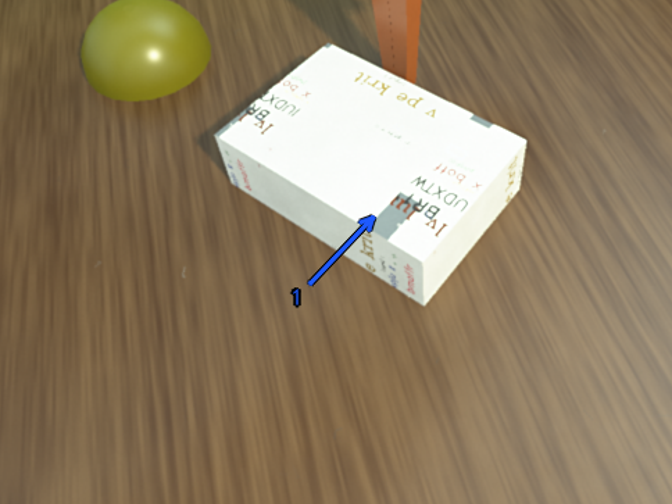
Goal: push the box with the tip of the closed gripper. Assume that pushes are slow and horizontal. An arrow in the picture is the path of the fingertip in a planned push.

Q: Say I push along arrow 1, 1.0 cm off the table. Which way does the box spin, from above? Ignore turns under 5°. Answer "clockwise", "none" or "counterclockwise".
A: counterclockwise
